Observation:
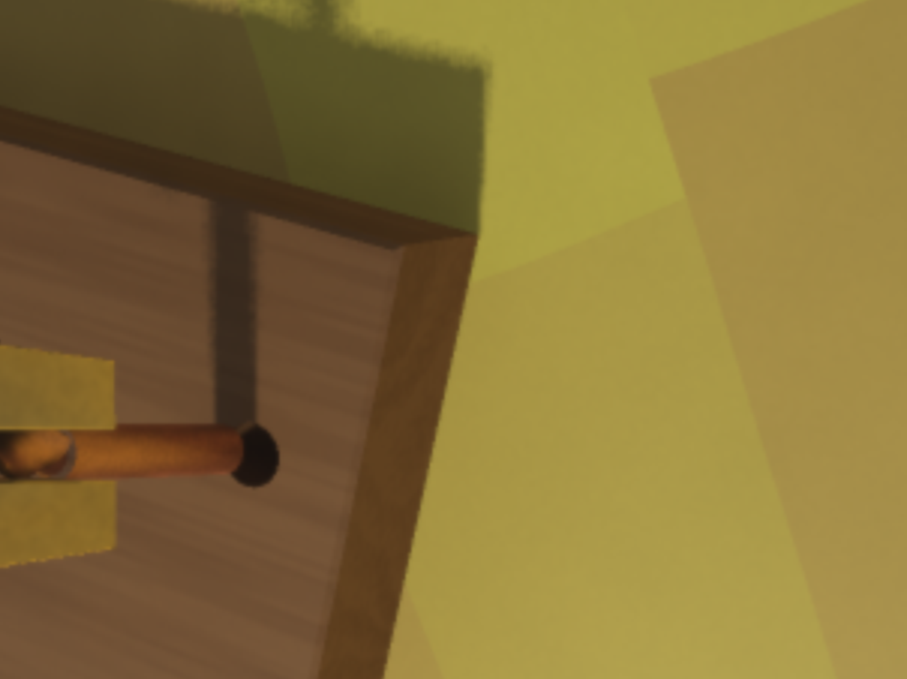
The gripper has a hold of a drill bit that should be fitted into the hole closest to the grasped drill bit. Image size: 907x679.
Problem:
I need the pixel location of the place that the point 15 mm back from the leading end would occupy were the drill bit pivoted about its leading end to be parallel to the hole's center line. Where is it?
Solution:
[119, 480]

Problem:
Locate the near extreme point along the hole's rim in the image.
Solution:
[277, 447]

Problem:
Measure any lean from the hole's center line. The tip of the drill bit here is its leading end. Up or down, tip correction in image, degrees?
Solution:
Up 8.2°

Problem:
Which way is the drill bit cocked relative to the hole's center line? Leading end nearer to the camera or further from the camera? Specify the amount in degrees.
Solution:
Further, 2.4°

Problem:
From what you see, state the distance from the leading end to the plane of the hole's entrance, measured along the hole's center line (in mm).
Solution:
1.8 mm

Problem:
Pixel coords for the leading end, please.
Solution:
[224, 449]

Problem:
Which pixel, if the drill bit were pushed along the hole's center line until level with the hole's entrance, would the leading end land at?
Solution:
[235, 446]

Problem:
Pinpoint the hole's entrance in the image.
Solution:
[251, 455]

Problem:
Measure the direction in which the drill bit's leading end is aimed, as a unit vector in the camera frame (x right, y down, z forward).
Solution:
[0.49, -0.09, 0.87]

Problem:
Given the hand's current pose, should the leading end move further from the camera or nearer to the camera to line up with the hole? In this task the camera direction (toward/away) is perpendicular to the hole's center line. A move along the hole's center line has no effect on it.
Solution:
Nearer

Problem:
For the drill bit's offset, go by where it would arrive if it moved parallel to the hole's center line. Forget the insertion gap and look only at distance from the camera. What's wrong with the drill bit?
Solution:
Too far from the camera.

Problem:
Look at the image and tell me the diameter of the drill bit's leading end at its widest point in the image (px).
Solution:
40 px

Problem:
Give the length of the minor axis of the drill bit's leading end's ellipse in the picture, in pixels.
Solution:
34 px

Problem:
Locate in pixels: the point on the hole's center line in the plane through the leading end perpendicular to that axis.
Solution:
[240, 458]
